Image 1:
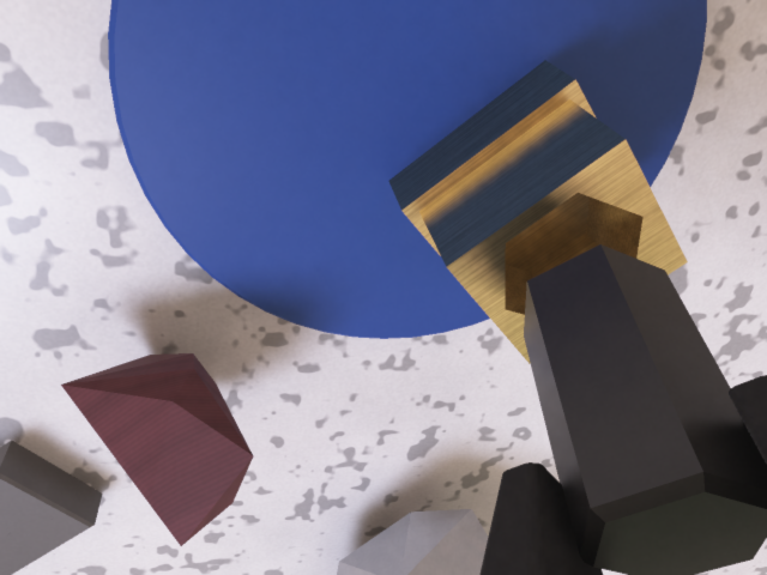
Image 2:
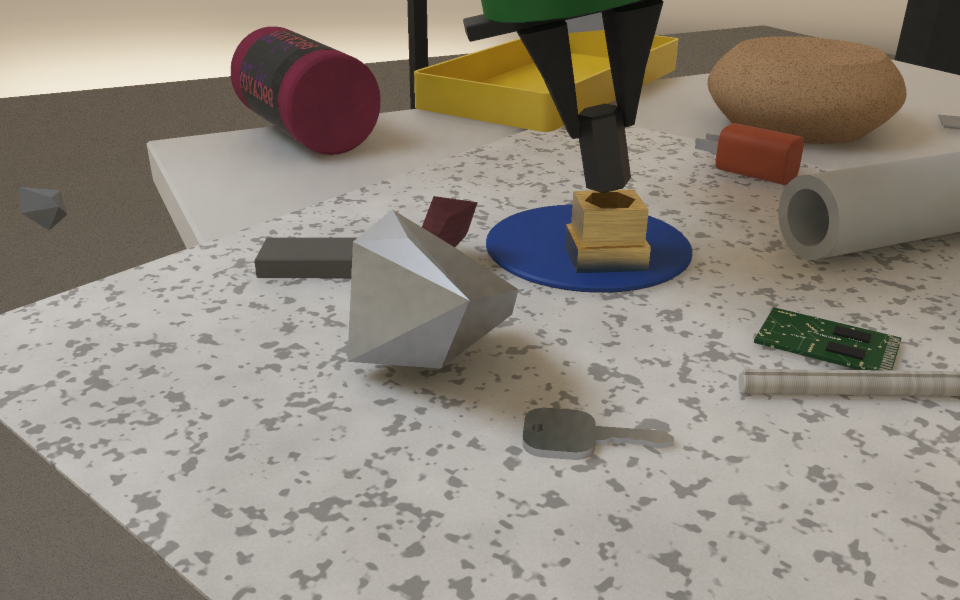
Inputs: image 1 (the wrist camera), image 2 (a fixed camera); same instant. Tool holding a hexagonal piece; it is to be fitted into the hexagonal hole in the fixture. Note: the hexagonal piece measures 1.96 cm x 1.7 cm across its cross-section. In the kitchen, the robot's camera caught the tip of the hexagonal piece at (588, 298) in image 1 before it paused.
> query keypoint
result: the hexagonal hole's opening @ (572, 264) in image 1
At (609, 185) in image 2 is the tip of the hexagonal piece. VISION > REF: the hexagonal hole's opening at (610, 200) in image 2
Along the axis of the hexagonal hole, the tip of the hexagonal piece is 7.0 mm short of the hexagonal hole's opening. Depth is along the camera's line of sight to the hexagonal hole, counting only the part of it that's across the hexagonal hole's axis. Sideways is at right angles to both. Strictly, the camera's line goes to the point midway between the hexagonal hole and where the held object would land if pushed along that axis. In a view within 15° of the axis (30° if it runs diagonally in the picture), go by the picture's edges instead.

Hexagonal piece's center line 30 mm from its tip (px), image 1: (670, 511)
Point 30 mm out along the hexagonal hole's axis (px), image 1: (700, 421)
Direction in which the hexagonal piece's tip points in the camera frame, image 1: [0.00, -0.66, 0.76]
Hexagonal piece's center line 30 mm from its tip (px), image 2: (599, 117)
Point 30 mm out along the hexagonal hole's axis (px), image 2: (615, 131)
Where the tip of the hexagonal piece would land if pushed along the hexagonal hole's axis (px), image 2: (607, 200)
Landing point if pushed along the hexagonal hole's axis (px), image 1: (566, 270)
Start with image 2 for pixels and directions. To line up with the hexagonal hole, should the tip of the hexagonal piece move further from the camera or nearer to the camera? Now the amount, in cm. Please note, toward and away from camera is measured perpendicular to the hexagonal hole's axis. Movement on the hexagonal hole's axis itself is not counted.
Further, 0.06 cm
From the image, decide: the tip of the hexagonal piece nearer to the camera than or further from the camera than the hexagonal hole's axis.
Nearer
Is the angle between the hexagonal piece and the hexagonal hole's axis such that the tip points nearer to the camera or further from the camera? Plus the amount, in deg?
Further, 2 degrees
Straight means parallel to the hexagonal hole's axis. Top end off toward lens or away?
toward
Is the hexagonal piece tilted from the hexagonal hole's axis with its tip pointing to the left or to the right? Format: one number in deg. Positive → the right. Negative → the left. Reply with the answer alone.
+12
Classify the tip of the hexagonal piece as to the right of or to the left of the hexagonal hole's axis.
Left
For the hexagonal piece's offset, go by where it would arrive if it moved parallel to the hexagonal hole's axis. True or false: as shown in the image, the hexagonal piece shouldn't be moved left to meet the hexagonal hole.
True
